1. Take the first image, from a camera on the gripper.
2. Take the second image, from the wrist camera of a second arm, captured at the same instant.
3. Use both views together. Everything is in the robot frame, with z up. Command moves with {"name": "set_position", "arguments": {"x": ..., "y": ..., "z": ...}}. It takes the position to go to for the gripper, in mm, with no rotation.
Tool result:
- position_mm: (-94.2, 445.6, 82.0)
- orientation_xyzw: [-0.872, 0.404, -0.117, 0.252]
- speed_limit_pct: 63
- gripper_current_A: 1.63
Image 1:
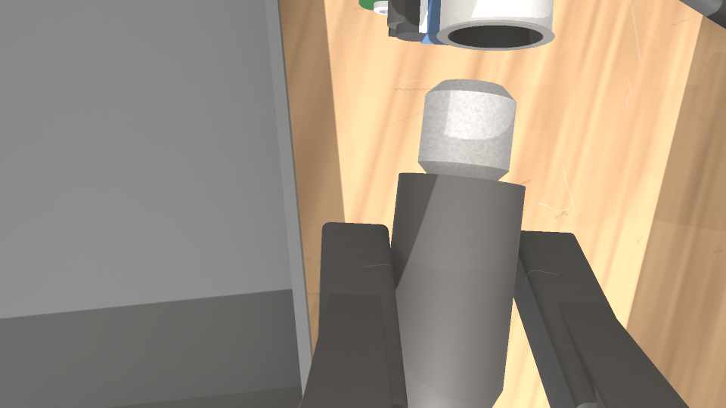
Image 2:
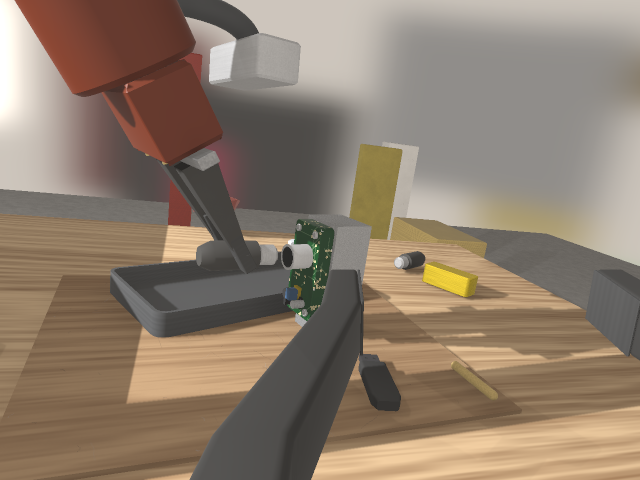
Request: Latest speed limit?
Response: 63%
